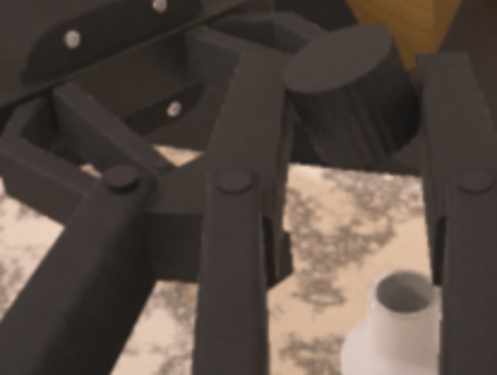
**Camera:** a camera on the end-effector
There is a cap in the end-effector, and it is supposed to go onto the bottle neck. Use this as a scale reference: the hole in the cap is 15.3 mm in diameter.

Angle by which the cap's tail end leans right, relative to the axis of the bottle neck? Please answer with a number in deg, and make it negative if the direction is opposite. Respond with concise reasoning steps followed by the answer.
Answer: Leading end at [369, 131]
10 mm back along its center line: [348, 83]
If it were straight, that would be at [370, 80]
The difference has a component of 21.8 px left
At about 6.19 px/mm, that's 21.8 / 6.19 = 3.5 mm
Its tail end leans asin(3.5 / 10) = 20° that way, so its leading end points right
So: -20
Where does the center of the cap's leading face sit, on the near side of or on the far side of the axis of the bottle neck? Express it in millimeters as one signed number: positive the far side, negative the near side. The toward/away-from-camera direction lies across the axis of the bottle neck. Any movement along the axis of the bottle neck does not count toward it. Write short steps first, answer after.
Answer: Leading end at [369, 131], bottle neck at [405, 292]
Gap along the axis ≈ 35.2 mm
Pushed straight on, it lands at [367, 279]
Its miss has a component of 12.1 px to the far side
Scale that way ≈ 3.68 px/mm
Offset = 12.1 / 3.68 = 3.3 mm
So: +3.3
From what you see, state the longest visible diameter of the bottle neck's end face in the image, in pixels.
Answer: 73 px
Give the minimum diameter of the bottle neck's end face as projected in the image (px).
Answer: 50 px
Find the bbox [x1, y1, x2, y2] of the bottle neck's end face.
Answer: [369, 268, 441, 318]
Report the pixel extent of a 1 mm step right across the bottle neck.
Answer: 5.4
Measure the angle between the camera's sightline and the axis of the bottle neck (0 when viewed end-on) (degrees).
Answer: 44°
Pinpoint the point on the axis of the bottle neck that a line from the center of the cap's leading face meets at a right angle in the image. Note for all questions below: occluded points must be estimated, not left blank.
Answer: [412, 143]
